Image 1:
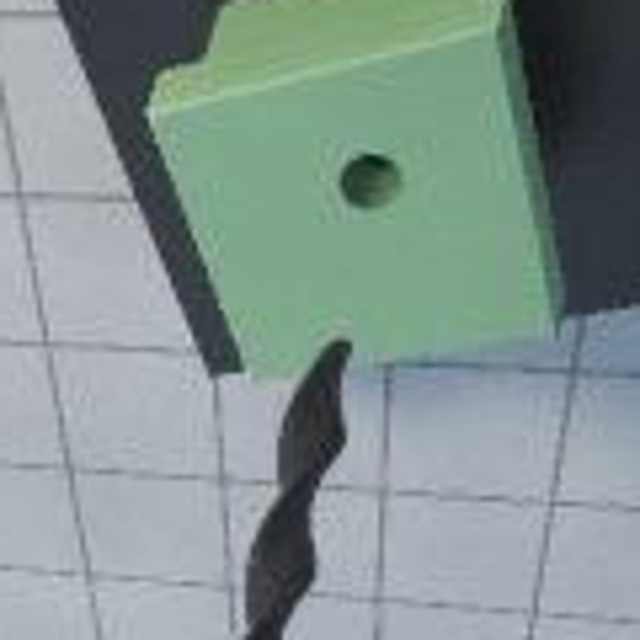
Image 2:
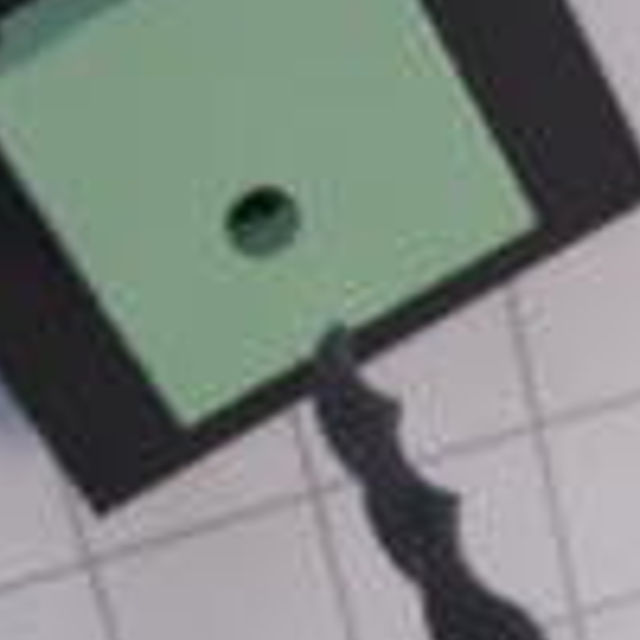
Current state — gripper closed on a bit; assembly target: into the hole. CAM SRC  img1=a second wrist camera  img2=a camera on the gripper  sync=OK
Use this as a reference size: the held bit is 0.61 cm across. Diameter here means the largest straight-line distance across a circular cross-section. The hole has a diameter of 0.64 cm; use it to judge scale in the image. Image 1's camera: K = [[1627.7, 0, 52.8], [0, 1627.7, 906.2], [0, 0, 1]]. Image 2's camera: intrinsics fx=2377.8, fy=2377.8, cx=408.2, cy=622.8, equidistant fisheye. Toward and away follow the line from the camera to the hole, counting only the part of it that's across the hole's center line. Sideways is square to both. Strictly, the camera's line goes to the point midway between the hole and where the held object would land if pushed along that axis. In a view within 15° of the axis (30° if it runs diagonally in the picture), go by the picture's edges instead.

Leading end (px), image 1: (331, 360)
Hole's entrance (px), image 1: (370, 182)
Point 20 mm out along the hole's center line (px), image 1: (340, 319)
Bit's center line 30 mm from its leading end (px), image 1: (270, 616)
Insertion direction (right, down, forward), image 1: [0.23, -0.85, 0.47]
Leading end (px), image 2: (329, 359)
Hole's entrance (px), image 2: (263, 222)
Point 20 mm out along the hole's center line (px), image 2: (311, 317)
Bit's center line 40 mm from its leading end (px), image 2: (476, 621)
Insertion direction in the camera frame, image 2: [-0.23, -0.50, 0.83]
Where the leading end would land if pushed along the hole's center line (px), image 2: (263, 230)
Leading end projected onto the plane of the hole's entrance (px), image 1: (372, 177)
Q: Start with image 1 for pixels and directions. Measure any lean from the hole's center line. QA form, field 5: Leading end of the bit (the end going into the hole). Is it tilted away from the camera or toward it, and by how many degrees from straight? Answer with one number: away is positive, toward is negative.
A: -2°
